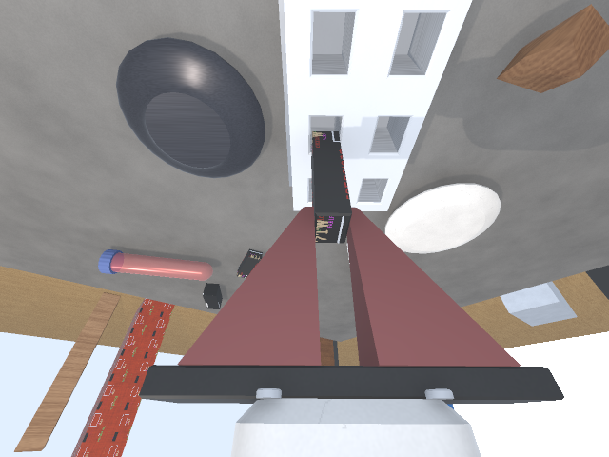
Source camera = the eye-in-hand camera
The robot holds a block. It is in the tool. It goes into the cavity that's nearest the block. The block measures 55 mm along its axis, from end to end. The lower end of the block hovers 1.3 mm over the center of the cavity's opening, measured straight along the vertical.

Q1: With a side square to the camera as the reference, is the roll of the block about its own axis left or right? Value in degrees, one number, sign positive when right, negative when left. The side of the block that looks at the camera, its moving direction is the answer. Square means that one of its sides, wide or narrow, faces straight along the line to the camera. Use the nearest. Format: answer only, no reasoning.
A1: 9
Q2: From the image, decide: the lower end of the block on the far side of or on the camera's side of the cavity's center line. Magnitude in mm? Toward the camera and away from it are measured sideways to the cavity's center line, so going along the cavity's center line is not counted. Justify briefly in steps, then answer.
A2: Leading end at (324, 146), cavity at (325, 136)
Gap along the axis ≈ 1.3 mm
Pushed straight in, it lands at (323, 145)
Its miss has a component of 8.1 px away from the camera
Scale that way ≈ 1.78 px/mm
Offset = 8.1 / 1.78 = 4.6 mm
Answer: 4.6 mm to the far side
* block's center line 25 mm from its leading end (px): (326, 177)
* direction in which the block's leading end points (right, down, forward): [0.00, -0.78, 0.63]
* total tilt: 0°
